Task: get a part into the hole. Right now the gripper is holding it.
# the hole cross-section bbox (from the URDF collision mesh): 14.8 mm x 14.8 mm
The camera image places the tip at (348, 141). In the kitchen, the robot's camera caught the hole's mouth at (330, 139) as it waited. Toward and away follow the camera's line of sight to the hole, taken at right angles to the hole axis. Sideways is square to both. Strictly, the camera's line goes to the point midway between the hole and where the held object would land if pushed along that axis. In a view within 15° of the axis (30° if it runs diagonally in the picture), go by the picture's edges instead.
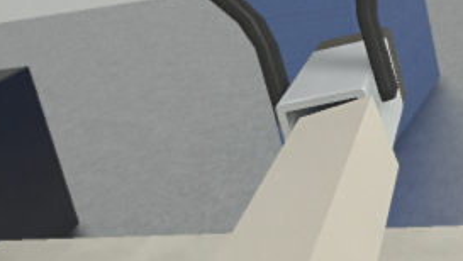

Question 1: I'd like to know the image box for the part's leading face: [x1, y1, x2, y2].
[299, 94, 398, 187]
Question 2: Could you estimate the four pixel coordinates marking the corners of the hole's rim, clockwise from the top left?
(285, 112), (357, 96), (376, 167), (304, 181)
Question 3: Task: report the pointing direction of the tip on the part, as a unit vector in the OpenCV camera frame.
[0.17, -0.26, 0.95]
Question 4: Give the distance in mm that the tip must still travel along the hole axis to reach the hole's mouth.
8 mm
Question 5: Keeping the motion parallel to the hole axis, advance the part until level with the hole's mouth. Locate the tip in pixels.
(354, 128)
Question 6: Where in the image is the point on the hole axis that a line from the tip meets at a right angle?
(324, 153)
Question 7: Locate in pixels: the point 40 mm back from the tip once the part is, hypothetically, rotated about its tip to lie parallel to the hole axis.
(312, 234)
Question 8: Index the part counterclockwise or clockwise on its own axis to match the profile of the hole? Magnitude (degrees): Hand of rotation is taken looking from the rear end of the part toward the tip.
Clockwise, 6°
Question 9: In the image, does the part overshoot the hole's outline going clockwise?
No.
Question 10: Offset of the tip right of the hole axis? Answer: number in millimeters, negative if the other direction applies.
+3
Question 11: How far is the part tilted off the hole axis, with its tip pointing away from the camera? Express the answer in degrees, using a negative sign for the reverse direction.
0
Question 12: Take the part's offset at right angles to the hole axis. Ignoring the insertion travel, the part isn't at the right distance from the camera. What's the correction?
Move it farther from the camera.
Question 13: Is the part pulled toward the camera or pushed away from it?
pulled
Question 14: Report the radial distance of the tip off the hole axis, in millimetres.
5 mm
